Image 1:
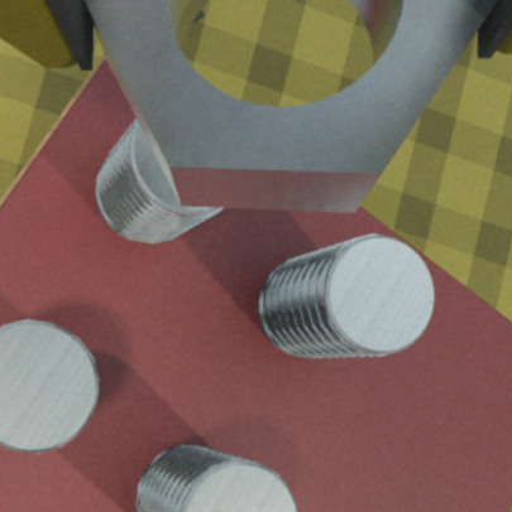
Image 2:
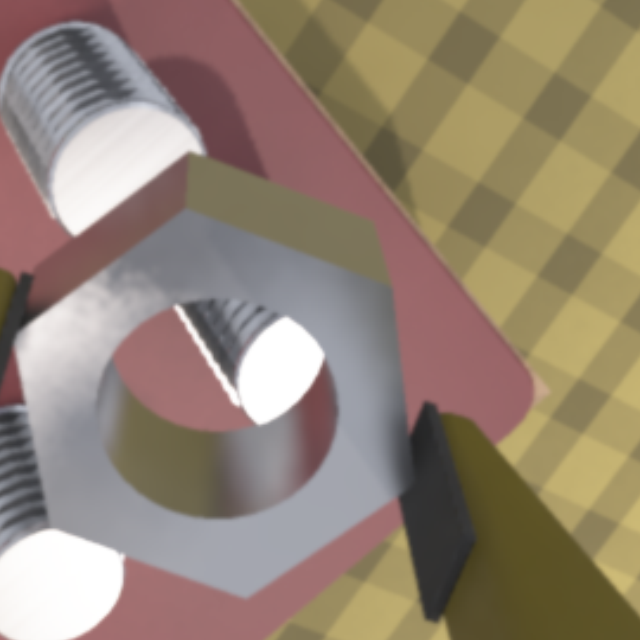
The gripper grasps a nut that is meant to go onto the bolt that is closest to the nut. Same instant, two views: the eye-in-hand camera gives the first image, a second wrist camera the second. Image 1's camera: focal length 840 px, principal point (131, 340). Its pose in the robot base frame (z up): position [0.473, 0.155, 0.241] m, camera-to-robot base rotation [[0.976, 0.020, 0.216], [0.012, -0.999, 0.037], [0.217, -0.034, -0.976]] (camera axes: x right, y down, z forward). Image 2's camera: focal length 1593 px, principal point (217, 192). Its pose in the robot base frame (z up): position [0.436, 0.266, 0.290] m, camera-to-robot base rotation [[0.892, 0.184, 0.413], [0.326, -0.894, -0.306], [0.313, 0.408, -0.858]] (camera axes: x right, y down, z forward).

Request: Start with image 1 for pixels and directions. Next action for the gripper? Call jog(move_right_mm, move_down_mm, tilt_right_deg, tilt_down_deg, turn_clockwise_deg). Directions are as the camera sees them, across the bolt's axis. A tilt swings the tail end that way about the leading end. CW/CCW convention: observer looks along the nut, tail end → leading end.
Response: jog(2.0, 0.1, 20, 1, 0)

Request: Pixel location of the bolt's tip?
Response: (192, 152)

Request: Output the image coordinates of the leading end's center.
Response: (275, 64)

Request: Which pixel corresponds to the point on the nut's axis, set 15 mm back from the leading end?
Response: (281, 14)

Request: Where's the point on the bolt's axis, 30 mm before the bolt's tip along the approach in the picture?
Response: (250, 101)

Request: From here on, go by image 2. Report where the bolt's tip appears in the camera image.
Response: (129, 181)

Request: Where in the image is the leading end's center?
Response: (217, 333)

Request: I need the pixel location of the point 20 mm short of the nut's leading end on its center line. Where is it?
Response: (217, 410)

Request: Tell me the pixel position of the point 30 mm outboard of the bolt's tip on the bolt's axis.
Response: (194, 278)

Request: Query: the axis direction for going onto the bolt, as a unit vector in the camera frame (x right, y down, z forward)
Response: [-0.31, -0.41, 0.86]

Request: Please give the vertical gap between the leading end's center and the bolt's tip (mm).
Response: 45 mm

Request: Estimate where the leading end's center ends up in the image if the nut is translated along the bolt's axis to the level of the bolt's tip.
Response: (116, 177)

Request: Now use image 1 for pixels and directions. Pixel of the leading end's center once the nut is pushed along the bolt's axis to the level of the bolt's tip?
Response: (181, 151)
